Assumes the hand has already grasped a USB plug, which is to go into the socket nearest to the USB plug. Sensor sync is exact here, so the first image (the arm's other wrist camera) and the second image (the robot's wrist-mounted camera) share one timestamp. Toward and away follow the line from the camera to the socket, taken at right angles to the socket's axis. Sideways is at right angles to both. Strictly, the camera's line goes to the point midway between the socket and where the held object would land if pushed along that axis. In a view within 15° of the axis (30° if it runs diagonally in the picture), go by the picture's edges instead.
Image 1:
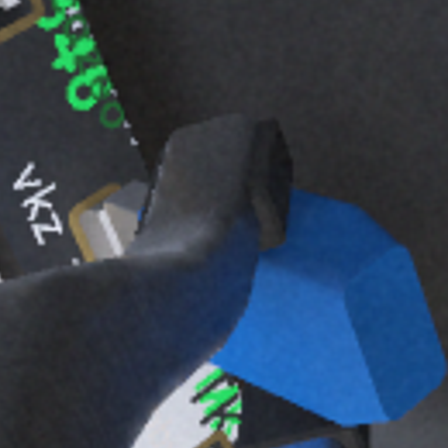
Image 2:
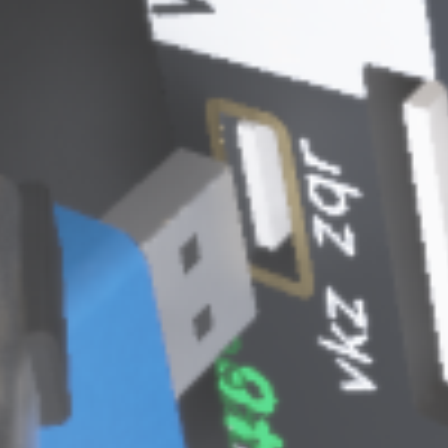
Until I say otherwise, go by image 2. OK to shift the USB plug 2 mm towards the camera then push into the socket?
Yes. It's already straight, so go ahead.
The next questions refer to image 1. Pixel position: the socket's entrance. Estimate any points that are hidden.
(116, 252)
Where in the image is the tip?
(138, 237)
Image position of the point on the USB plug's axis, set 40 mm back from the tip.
(392, 332)
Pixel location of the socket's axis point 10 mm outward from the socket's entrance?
(167, 273)
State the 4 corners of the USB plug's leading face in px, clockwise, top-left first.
(100, 200), (134, 178), (174, 272), (141, 295)
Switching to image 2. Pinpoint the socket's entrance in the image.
(259, 197)
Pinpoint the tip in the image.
(219, 229)
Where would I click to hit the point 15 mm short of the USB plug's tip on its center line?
(80, 364)
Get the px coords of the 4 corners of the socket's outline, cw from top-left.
(217, 111), (274, 128), (301, 284), (245, 262)
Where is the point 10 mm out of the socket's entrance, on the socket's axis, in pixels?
(172, 281)
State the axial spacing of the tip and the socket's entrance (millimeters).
3 mm
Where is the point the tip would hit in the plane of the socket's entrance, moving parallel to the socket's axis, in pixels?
(241, 208)
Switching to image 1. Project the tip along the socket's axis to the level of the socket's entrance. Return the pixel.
(124, 232)
